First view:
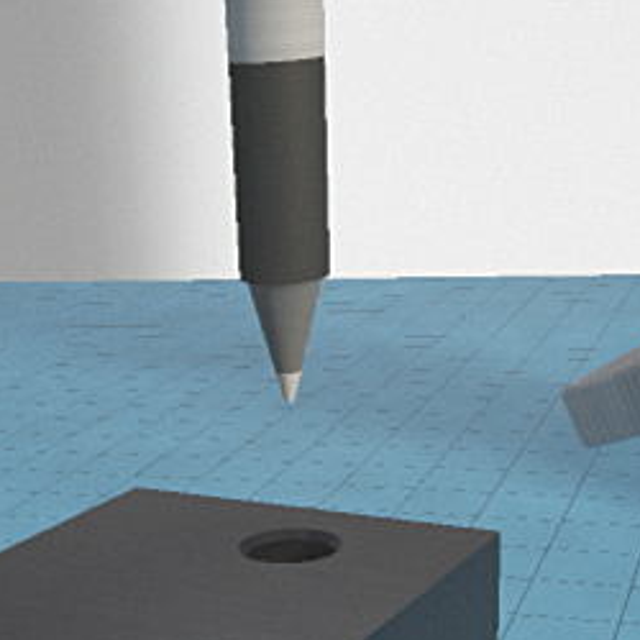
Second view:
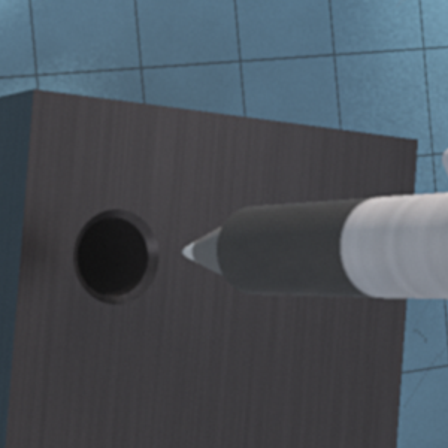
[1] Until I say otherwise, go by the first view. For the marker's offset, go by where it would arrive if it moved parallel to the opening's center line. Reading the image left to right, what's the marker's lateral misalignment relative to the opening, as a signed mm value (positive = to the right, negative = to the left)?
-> +0.7 mm

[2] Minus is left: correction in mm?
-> -0.7 mm

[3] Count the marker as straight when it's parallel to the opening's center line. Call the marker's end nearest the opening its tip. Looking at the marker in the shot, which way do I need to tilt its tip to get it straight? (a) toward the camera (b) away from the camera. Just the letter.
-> a

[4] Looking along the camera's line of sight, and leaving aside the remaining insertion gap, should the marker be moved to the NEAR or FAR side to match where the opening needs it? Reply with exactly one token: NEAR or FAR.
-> FAR

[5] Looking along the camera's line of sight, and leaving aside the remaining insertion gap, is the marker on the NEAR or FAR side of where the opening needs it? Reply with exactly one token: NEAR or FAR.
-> NEAR

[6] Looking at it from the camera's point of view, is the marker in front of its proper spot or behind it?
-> front
